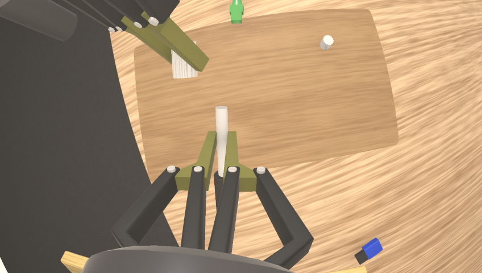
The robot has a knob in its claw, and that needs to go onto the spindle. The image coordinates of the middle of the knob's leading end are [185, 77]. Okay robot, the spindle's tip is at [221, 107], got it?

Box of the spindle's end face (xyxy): [215, 105, 227, 109]
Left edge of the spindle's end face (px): [215, 107]
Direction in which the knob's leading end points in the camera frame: [0.02, 0.94, 0.34]
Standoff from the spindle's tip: 23.2 mm
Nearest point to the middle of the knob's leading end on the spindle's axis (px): [220, 74]
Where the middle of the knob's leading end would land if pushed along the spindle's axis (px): [187, 111]
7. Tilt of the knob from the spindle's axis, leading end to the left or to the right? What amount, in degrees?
1° right
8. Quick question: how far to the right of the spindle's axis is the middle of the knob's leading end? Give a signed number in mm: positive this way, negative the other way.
-23.3
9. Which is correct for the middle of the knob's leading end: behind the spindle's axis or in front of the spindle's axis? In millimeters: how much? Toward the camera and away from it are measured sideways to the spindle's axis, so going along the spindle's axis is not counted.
Unclear from this view: probably between 8.0 mm in front and 4.0 mm behind. I'd look again from closer, or from another side.
